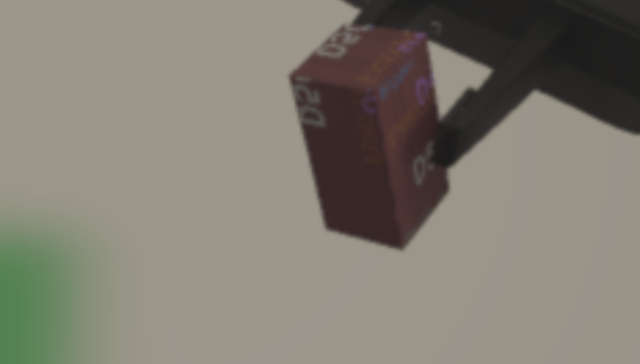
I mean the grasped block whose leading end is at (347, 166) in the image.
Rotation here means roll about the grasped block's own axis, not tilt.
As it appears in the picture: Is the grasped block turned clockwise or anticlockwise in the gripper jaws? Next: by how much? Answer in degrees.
Anticlockwise, 19 deg

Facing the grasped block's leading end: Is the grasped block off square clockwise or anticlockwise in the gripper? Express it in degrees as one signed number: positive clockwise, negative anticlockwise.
-19

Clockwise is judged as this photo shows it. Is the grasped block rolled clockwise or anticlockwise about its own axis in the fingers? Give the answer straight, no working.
Anticlockwise

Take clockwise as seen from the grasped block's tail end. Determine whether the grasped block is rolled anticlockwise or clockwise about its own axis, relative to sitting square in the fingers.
Clockwise
